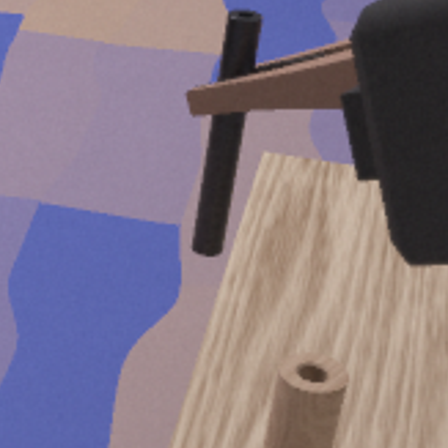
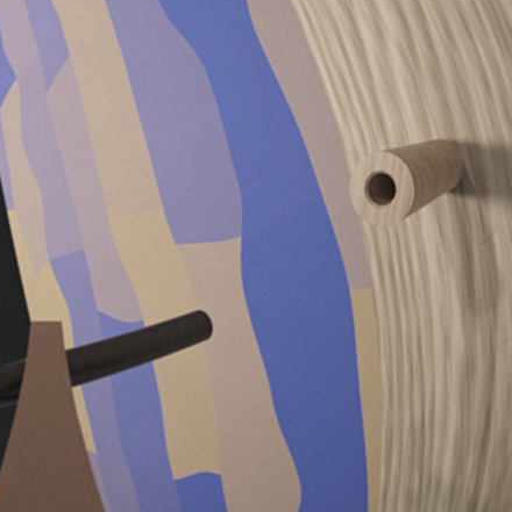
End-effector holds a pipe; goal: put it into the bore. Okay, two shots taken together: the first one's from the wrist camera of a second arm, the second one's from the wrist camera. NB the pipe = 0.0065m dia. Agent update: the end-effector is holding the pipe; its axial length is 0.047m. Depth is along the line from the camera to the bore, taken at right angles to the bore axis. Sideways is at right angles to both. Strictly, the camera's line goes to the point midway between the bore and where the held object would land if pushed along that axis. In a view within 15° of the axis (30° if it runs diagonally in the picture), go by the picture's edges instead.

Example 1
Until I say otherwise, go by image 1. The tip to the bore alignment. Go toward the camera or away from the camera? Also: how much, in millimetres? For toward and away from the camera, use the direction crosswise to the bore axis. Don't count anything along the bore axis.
16 mm away
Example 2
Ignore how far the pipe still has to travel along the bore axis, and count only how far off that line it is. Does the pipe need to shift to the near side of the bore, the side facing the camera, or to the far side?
far
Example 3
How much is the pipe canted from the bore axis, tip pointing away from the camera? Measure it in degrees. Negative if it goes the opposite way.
-2
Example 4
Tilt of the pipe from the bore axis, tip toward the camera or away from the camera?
toward
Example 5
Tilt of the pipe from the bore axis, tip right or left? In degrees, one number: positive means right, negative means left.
-1
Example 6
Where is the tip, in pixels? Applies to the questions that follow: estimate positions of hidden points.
[207, 249]
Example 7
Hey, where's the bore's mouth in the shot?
[313, 372]
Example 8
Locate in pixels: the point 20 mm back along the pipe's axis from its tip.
[222, 156]
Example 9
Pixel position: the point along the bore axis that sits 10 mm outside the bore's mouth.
[321, 335]
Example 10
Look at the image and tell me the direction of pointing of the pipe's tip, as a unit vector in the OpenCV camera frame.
[-0.07, 0.78, 0.62]
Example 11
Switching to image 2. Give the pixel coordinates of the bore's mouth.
[380, 189]
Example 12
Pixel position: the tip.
[201, 325]
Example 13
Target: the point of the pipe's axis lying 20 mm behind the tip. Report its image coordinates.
[117, 354]
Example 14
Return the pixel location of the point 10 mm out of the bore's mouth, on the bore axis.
[362, 196]
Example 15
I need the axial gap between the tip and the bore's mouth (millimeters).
36
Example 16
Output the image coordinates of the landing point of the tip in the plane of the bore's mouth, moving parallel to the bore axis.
[300, 279]
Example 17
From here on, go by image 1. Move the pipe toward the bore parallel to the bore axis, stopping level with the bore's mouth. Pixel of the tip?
[186, 391]
